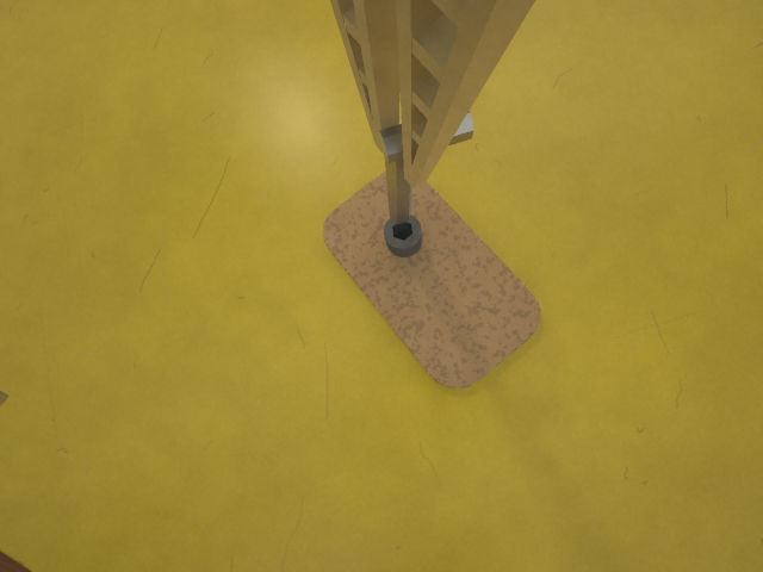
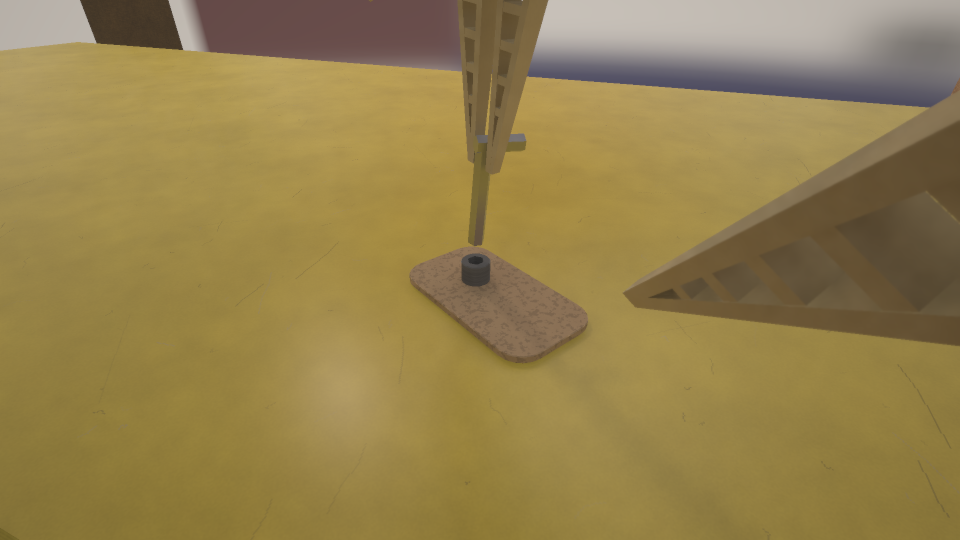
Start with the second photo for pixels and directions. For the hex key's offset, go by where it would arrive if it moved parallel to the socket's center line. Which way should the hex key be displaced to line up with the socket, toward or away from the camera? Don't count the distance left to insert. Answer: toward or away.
toward
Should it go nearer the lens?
Yes
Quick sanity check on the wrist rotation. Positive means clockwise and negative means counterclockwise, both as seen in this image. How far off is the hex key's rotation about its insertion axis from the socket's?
22°
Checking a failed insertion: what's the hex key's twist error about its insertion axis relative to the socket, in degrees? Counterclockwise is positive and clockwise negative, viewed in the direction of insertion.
-22°
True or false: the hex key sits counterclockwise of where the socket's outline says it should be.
False.
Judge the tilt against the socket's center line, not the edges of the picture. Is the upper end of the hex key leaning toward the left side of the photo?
No
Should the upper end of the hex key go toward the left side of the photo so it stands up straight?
Yes
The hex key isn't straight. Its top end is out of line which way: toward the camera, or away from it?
toward
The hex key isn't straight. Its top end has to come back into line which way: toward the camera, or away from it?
away
